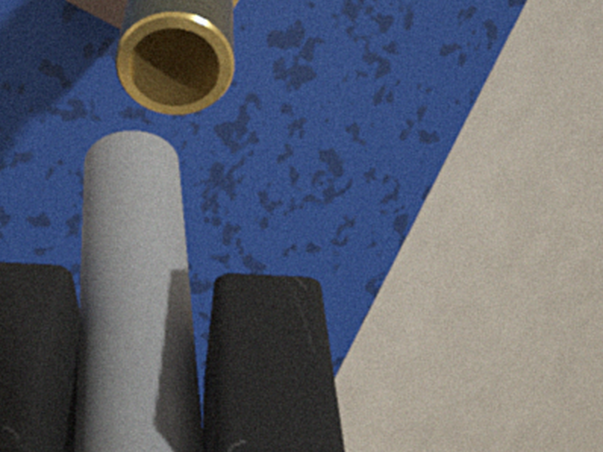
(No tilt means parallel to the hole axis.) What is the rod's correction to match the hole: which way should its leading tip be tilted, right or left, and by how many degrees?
Right, 7 degrees

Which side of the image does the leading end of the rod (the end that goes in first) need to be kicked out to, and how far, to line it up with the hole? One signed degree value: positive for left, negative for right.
-7°

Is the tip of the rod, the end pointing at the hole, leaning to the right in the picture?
No

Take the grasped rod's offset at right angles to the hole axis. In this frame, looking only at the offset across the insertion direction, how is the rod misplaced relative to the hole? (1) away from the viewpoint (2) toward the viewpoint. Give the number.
1

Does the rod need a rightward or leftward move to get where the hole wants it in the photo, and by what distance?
Rightward, 4.4 mm

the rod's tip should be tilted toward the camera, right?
no

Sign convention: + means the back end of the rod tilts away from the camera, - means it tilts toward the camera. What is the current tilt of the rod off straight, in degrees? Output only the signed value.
+2

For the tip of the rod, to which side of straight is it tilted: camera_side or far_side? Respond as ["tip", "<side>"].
["tip", "camera_side"]
